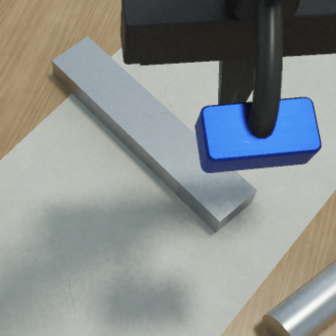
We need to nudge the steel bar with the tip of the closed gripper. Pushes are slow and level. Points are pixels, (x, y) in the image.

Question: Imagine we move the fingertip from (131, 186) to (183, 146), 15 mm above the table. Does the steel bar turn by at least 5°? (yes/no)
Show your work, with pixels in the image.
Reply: In the image, it goes mostly right.
The center of mass is at (148, 128).
The push's line passes below the center of mass.
Pushing right, below the center of mass, turns it counterclockwise.
Answer: yes
